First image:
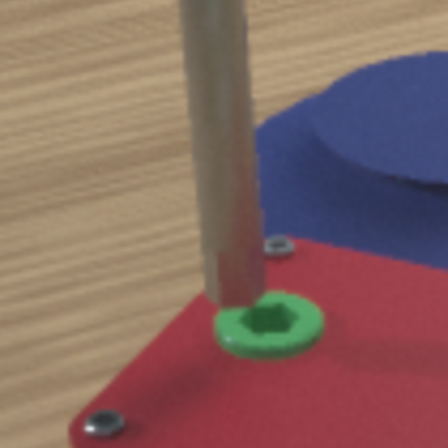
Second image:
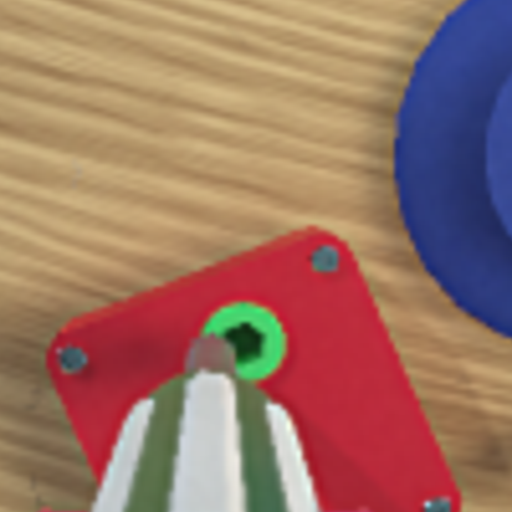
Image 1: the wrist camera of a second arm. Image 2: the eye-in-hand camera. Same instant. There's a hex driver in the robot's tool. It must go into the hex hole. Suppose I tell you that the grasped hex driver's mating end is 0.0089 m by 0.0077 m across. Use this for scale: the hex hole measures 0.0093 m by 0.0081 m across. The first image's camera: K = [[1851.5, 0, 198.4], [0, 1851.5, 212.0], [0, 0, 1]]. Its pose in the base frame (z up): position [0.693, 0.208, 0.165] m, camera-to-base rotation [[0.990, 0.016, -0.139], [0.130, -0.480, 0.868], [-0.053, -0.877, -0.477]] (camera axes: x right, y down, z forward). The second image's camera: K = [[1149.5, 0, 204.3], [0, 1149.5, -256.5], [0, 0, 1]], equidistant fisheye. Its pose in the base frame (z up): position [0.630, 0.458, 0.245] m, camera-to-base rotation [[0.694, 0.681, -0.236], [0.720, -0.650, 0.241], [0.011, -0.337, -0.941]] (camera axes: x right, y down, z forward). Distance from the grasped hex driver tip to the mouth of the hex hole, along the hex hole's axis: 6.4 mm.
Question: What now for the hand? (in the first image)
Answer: Move the hex driver 4.5 mm right and 4.2 mm to the far side. Then push it straight in.
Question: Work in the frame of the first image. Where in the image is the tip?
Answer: [236, 297]
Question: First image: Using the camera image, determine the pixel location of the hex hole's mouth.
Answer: [268, 318]
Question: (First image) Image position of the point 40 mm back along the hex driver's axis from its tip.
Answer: [214, 38]
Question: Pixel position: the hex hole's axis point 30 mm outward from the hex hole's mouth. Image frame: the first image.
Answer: [261, 134]
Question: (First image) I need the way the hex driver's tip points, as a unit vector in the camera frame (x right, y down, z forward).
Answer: [0.08, 0.88, 0.47]
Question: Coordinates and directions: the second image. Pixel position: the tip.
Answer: [211, 353]
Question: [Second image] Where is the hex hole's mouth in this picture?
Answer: [242, 344]
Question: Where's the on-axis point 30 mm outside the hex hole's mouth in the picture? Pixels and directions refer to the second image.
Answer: [250, 375]
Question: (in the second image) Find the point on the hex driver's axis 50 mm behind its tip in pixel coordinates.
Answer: [209, 407]
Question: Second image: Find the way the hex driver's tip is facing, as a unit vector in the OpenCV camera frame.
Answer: [0.01, 0.36, 0.93]
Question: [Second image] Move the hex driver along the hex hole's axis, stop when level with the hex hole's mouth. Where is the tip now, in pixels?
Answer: [210, 347]
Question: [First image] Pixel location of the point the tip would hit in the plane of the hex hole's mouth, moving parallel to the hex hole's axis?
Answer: [238, 335]
